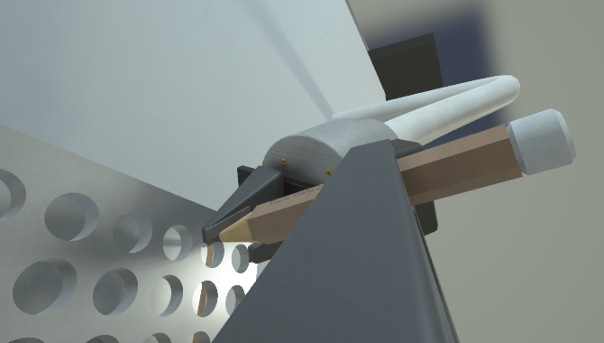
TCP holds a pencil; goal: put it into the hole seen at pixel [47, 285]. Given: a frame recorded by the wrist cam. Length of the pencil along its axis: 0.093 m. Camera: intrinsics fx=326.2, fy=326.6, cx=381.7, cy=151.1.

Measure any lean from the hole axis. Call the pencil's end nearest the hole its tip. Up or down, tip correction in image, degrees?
Up 4°
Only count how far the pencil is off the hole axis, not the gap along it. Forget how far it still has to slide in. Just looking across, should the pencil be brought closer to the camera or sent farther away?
farther away
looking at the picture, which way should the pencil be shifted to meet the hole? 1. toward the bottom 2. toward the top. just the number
1
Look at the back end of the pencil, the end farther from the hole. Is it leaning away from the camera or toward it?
Toward it
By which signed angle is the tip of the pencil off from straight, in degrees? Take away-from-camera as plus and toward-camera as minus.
+11°
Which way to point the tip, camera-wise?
Toward the camera.
